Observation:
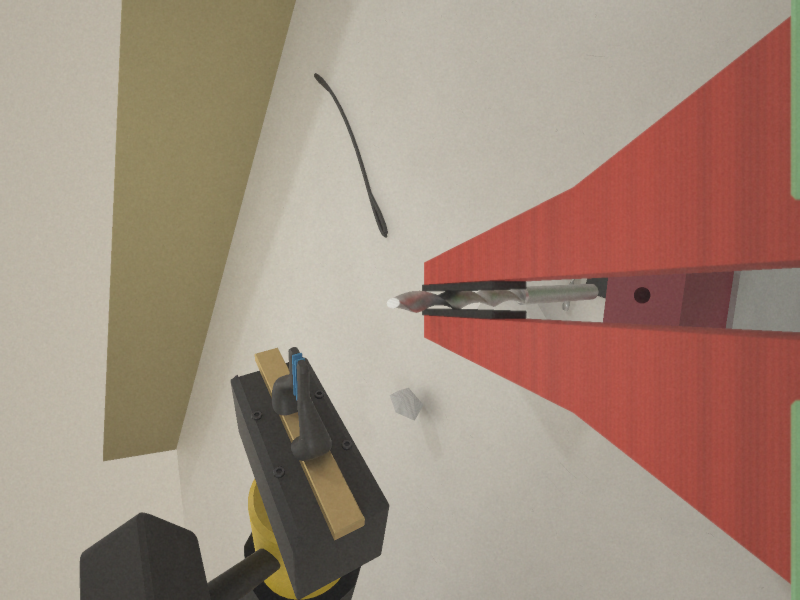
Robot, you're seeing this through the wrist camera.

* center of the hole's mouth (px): [641, 295]
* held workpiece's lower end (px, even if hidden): [591, 291]
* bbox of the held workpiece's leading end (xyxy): [586, 285, 597, 298]
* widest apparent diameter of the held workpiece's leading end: 13 px
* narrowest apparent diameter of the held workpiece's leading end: 12 px
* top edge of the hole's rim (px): [642, 287]
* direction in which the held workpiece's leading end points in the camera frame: [0.82, -0.04, 0.58]
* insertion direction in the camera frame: [0.83, 0.01, 0.56]
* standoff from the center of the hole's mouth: 24.9 mm
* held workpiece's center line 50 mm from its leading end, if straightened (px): [454, 287]
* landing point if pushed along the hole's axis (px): [639, 293]
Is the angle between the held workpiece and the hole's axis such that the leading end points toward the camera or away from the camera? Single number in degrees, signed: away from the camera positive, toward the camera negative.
1
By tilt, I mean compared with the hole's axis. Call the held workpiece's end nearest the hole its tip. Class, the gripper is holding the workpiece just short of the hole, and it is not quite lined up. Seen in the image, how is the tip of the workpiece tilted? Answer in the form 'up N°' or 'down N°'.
up 3°
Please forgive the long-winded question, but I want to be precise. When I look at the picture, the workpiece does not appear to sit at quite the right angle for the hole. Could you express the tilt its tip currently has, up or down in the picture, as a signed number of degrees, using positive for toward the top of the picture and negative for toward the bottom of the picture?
+3°
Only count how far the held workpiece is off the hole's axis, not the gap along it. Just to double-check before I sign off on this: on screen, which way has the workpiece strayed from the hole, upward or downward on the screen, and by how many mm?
Upward, 0.6 mm
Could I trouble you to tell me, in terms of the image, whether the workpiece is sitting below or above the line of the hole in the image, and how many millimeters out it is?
Above, 0.6 mm
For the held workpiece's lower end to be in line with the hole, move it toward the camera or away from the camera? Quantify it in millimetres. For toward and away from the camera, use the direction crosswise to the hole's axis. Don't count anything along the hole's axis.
toward, 0.8 mm
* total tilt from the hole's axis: 3°
